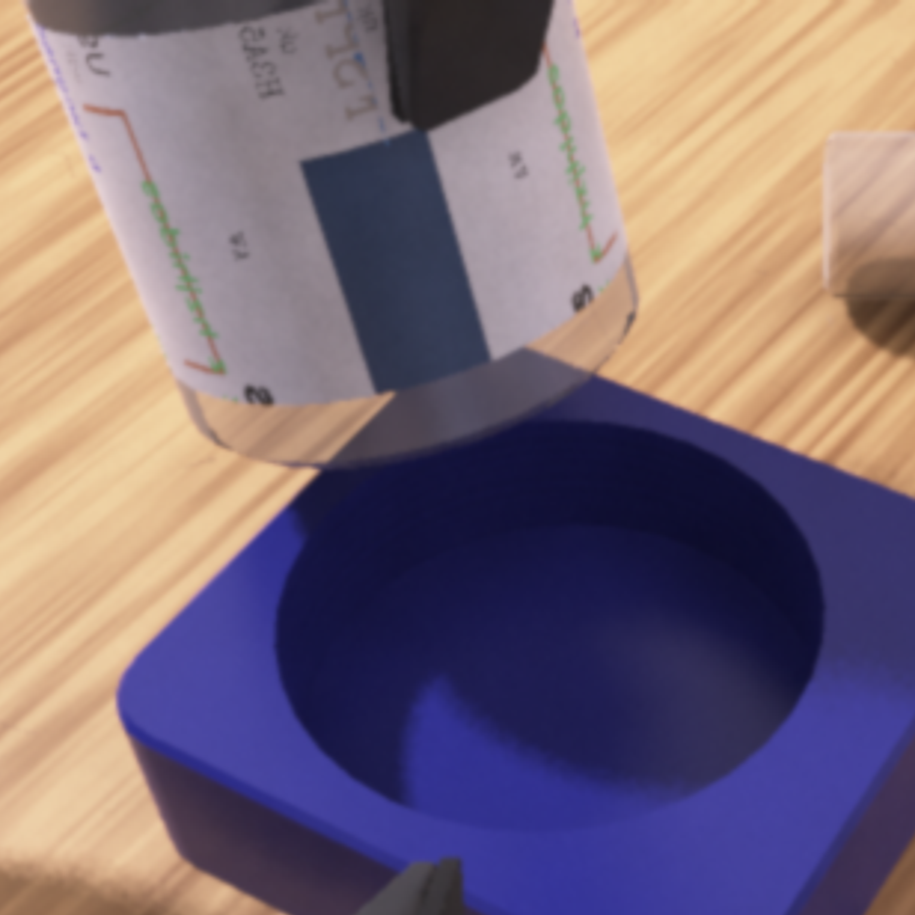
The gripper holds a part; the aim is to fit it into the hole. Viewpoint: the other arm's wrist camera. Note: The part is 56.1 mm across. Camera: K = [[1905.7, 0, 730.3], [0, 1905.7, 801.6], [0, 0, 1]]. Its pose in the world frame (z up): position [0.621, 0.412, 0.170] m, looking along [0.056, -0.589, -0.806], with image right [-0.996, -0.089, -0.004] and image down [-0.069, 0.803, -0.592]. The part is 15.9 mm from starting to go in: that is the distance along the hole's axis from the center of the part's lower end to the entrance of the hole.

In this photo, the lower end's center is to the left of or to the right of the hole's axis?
Left
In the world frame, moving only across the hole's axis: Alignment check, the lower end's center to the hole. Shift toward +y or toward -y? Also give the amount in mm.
25.2 mm +y
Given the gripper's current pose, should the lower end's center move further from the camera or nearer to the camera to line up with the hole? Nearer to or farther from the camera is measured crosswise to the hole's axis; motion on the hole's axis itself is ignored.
Nearer
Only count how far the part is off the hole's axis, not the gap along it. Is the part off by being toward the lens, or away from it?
Away from the lens, 29.3 mm.
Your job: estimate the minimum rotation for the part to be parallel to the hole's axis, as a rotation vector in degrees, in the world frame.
[-13, -11, 0]
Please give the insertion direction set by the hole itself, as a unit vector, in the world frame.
[0.00, 0.00, -1.00]
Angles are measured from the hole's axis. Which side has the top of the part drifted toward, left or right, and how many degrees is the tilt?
Left, 7°
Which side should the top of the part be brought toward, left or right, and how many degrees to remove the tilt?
Right, 7°
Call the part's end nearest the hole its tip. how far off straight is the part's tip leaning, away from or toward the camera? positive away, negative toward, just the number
-16°
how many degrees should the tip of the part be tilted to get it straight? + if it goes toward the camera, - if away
-16°
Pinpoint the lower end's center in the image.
[417, 356]
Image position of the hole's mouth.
[550, 608]
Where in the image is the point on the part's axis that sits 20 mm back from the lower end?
[368, 199]
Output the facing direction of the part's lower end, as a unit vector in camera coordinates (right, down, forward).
[0.18, 0.76, 0.63]
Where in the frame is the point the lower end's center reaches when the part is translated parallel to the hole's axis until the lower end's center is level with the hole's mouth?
[434, 452]
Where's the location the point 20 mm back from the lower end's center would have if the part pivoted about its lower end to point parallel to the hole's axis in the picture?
[393, 218]
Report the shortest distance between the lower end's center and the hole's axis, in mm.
31.4
